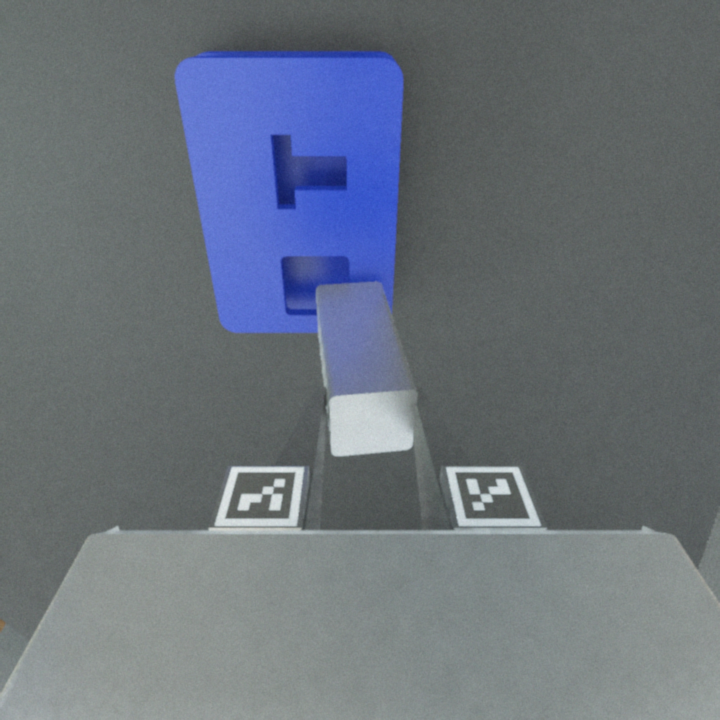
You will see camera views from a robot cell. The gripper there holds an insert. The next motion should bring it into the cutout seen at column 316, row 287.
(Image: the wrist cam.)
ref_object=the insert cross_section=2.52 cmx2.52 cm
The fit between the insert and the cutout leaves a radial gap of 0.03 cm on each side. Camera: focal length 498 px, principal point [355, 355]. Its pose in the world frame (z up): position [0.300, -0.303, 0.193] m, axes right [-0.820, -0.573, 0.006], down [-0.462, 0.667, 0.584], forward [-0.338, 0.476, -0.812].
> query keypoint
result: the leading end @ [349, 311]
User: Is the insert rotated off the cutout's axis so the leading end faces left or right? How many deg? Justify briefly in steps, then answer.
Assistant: Leading end at [349, 311]
50 mm back along its center line: [367, 398]
If it were straight, that would be at [348, 393]
The difference has a component of 19.4 px right
At about 3.2 px/mm, that's 19.4 / 3.2 = 6.1 mm
Its rear end leans asin(6.1 / 50) = 7° that way, so its leading end points left
Answer: left, 7 degrees
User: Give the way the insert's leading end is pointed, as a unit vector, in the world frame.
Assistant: [0.12, 0.03, -0.99]
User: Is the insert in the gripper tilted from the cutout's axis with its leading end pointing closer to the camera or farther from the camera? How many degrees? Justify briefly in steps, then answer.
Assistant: Leading end at [349, 311]
50 mm back along its center line: [367, 398]
If it were straight, that would be at [348, 393]
The difference has a component of 3.8 px farther from the camera
At about 2.45 px/mm, that's 3.8 / 2.45 = 1.6 mm
Its rear end leans asin(1.6 / 50) = 2° that way, so its leading end points closer to the camera
Answer: closer, 2 degrees
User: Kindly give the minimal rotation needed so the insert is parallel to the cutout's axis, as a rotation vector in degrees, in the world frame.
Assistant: [-2, 7, 0]
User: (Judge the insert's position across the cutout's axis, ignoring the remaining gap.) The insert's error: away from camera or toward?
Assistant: Away from the camera.
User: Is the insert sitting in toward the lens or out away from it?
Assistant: out
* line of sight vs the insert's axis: 34 degrees
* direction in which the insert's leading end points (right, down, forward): [-0.12, -0.61, 0.78]
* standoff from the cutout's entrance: 3.0 mm
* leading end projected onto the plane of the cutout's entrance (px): [349, 307]
